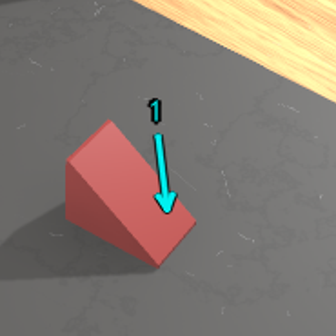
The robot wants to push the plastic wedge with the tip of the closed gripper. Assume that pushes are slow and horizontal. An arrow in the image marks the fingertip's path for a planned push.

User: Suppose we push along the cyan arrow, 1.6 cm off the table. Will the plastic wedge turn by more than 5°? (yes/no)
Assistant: yes
